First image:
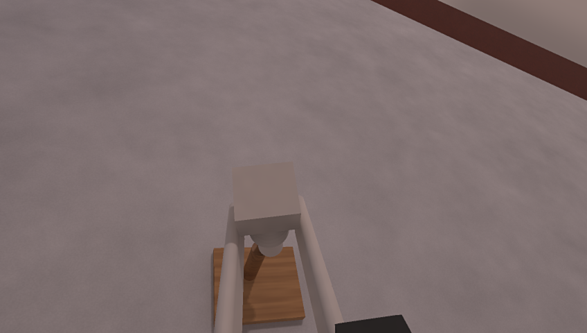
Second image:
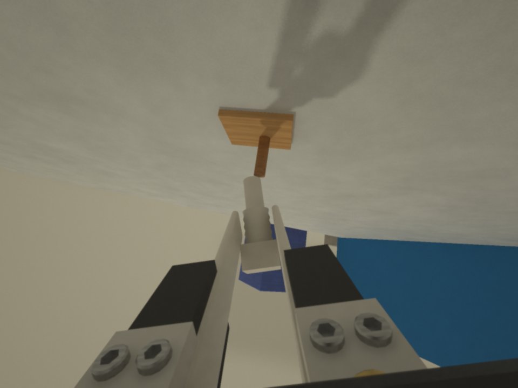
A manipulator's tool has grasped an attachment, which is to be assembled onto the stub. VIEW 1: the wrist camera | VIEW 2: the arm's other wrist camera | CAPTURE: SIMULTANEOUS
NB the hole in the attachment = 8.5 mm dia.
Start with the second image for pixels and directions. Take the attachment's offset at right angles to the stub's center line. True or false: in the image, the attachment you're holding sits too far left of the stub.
True
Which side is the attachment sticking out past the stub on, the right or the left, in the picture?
left
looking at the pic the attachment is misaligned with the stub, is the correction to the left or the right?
to the right
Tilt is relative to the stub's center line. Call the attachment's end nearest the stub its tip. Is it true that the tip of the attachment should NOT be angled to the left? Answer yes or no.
yes
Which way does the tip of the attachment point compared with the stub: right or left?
Left
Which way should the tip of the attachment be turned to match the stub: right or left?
Right
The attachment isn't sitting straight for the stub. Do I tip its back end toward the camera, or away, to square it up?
Away
